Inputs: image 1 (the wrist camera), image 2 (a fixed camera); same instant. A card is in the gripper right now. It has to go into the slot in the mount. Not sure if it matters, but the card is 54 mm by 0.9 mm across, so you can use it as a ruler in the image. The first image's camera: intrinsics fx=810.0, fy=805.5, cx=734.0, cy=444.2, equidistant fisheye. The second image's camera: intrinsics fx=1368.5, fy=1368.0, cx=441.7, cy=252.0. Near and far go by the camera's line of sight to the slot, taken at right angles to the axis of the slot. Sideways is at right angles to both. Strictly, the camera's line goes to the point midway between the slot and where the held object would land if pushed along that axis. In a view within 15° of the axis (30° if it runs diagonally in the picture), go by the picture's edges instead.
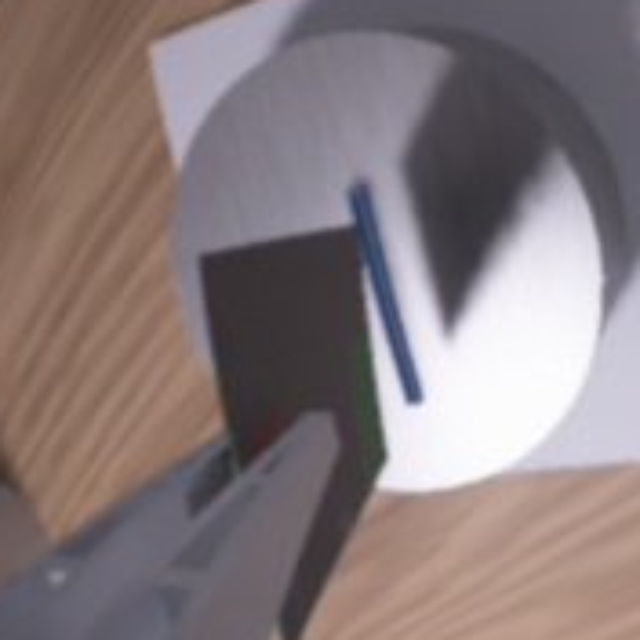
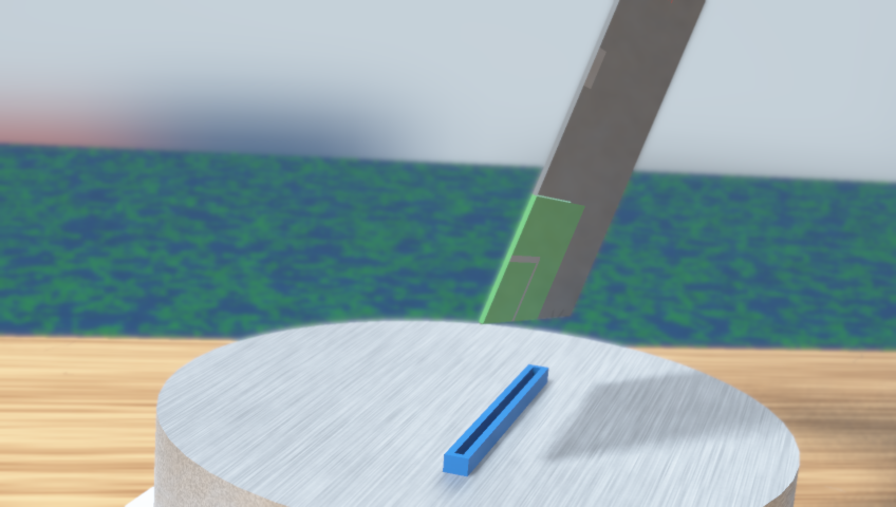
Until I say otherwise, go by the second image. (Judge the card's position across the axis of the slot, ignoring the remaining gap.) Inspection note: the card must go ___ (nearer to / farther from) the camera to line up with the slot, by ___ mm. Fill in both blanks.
Farther from, 4.5 mm
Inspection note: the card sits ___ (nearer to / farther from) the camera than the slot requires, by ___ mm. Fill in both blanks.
Nearer to, 4.5 mm
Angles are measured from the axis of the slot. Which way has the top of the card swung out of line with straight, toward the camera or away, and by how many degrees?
Away from the camera, 6.4°
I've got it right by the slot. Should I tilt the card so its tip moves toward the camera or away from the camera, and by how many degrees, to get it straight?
Tip away from the camera, 6.4°
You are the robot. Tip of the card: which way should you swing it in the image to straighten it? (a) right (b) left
a
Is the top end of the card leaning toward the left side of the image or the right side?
Right side
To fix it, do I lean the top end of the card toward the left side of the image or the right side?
Left side
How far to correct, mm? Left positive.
3.5 mm
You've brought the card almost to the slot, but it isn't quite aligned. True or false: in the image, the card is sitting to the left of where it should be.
False
